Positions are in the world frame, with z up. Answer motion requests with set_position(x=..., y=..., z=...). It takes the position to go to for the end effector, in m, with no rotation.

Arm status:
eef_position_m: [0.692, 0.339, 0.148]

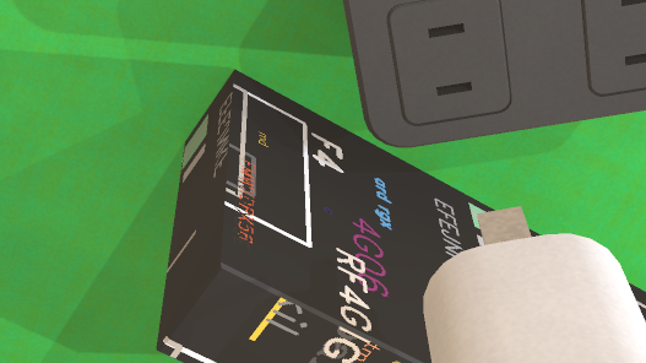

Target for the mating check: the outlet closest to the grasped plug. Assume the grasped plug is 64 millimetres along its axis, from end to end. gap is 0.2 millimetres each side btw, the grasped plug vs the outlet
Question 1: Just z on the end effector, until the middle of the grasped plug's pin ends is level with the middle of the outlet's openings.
set_position(x=0.692, y=0.339, z=0.089)
